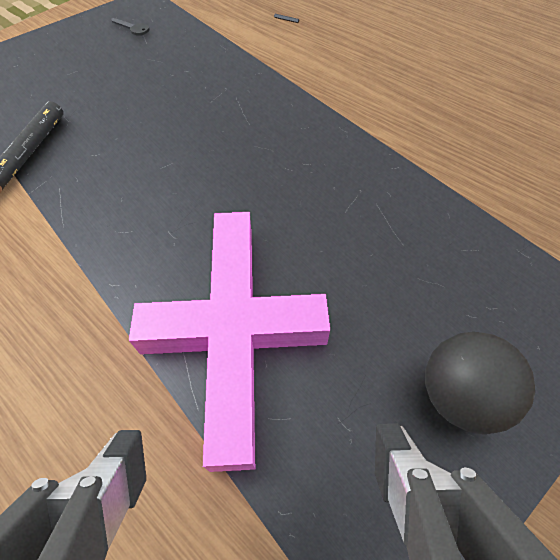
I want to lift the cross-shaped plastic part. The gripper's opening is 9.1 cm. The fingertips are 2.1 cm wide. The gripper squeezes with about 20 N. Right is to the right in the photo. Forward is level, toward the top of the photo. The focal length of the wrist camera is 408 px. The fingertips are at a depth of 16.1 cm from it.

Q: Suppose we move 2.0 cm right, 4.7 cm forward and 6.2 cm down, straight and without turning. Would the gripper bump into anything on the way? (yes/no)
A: yes
